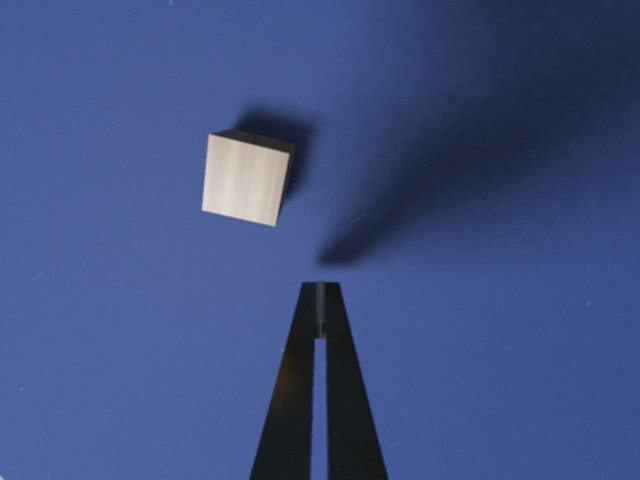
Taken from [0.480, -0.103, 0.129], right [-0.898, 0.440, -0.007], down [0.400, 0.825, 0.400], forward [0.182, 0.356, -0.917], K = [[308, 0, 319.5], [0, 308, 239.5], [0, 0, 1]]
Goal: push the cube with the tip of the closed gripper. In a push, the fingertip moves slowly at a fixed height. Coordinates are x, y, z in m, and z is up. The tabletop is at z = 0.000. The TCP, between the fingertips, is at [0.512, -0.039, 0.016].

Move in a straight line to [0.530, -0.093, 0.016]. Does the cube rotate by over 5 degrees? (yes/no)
yes
